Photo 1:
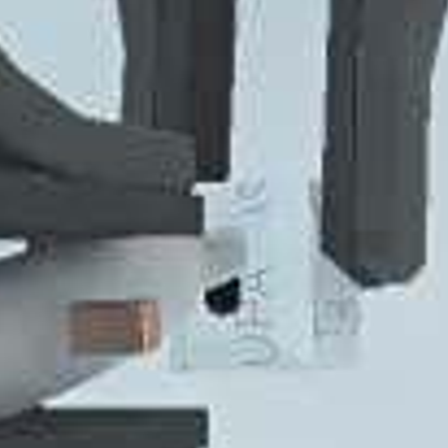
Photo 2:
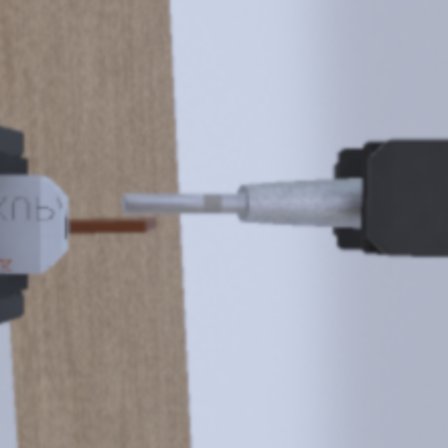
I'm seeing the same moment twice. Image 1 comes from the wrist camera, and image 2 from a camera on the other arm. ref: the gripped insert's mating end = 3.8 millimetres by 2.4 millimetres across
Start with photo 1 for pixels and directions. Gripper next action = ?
Tilt the gripped insert's back end 7° toward the top of the picture, pivoting on its leading end. Move the gripped insert 0.0028 m toward the bottom of the picture and 0.0030 m further from the camera. Then slide it straight in.

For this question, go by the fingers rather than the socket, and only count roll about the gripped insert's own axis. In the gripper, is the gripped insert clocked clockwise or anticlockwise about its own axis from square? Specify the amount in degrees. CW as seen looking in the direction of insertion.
0°
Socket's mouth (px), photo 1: [222, 289]
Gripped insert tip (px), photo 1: [231, 251]
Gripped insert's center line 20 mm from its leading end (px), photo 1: [138, 286]
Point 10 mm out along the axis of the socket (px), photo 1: [179, 289]
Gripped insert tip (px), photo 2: [123, 203]
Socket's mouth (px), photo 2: [65, 228]
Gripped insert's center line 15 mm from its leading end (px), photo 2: [248, 203]
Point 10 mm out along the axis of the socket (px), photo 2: [146, 228]
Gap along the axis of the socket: 0.0073 m
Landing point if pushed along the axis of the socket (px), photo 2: [64, 203]
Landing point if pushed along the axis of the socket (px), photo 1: [260, 252]

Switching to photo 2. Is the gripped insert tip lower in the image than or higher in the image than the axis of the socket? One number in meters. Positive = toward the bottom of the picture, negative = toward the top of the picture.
-0.0031

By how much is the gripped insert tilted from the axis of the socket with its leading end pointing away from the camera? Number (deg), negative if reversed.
-7

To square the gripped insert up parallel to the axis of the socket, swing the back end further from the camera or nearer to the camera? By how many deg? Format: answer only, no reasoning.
7° nearer
